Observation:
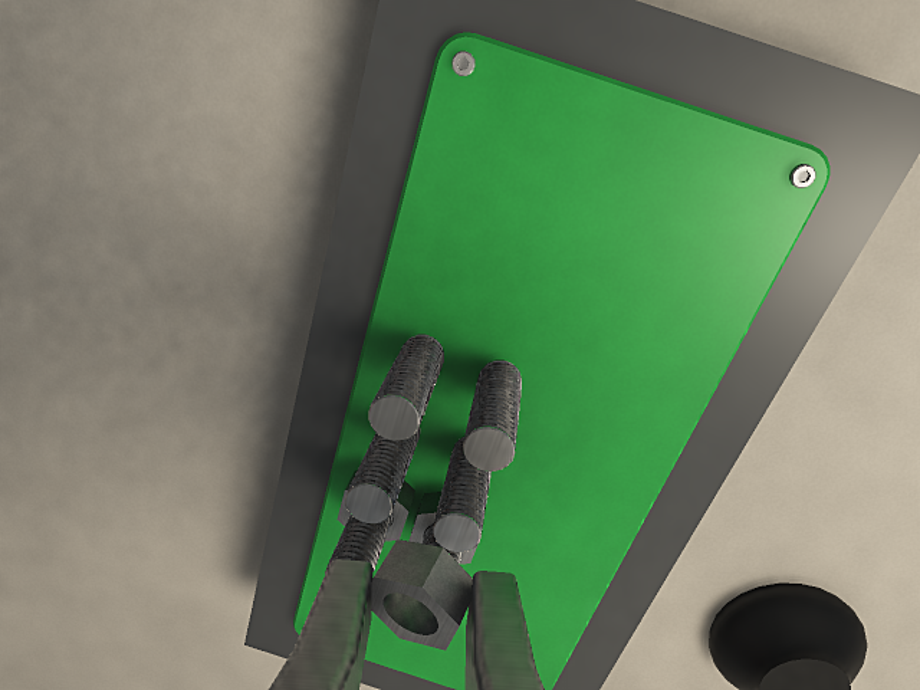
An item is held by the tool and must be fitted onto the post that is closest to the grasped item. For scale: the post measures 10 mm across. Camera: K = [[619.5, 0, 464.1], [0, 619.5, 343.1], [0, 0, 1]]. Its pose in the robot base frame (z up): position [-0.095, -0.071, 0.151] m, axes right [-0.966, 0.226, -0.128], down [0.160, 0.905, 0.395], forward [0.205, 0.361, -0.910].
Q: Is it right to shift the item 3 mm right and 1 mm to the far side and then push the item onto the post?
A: Not yet. Swing the item's rear end 13 degrees right and 13 degrees to the near side, pivoting on its leading end. Then make that move, and push it straight on.
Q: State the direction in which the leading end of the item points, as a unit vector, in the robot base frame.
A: [-0.30, -0.10, -0.95]
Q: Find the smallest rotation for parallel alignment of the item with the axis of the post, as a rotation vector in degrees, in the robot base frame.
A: [6, -17, 0]
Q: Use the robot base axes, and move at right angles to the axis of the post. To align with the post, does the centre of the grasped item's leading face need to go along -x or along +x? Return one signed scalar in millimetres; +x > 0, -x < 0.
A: -2
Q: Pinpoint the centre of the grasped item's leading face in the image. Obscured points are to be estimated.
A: (431, 573)
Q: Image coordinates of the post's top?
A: (456, 534)
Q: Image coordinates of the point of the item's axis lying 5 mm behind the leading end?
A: (419, 597)
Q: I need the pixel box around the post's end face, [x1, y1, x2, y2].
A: [432, 514, 480, 553]
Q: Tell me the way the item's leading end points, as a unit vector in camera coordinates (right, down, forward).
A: [0.38, -0.52, 0.77]
